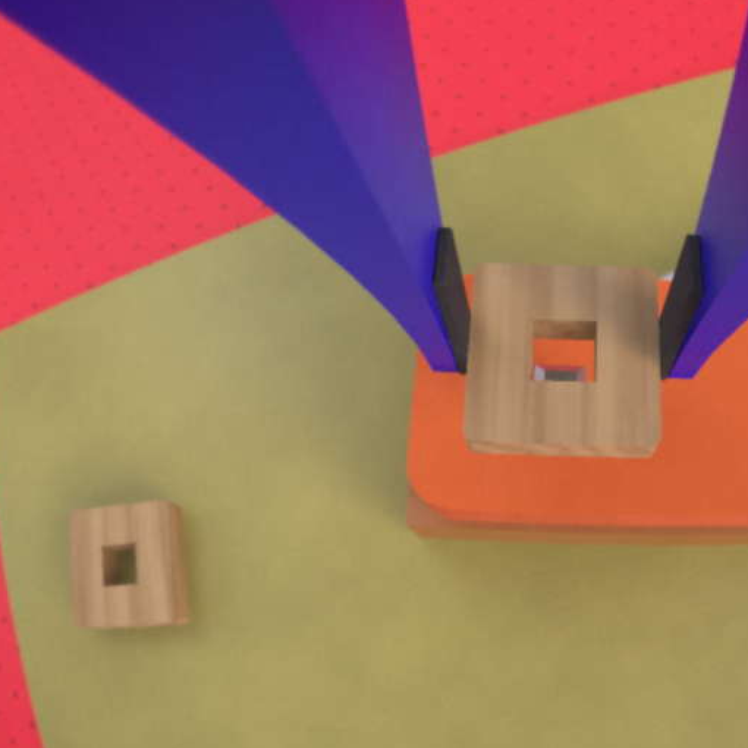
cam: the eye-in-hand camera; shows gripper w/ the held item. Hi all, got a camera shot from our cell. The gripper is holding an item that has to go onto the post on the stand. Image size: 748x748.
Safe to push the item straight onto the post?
Yes. It's lined up and straight, so push it straight on.
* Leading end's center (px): [563, 368]
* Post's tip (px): [560, 386]
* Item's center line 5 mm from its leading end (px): [563, 359]
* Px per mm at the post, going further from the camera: 4.5
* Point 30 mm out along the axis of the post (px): [563, 331]
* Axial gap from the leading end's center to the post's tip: 11.3 mm
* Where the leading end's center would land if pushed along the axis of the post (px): [561, 386]
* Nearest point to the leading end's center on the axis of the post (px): [561, 368]
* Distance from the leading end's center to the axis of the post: 0.3 mm
